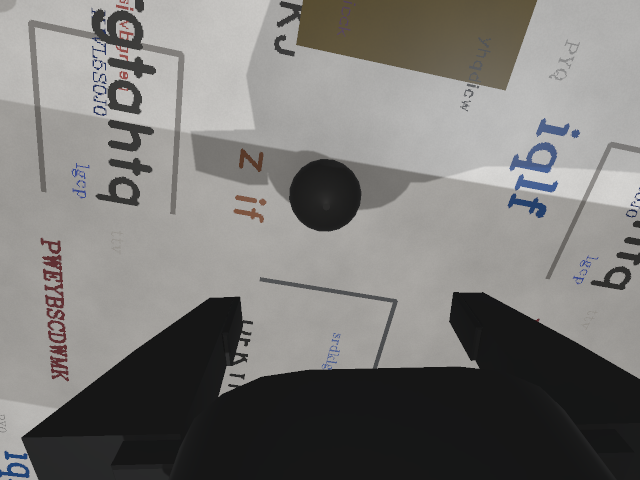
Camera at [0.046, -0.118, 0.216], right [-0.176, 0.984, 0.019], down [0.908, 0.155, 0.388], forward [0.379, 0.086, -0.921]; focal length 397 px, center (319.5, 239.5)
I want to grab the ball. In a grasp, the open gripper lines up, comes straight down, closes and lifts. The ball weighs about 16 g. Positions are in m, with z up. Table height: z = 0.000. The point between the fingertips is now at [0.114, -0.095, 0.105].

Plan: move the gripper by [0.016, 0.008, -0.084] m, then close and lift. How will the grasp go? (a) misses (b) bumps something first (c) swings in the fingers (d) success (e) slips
a

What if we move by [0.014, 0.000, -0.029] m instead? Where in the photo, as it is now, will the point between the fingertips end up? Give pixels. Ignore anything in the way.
[333, 298]

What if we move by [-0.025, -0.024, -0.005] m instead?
[286, 222]

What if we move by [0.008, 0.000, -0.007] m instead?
[340, 317]

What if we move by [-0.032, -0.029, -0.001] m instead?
[272, 199]

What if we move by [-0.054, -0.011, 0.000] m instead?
[345, 135]

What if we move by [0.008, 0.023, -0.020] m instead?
[397, 305]

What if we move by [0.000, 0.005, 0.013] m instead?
[368, 335]

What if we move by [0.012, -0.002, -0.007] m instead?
[331, 326]
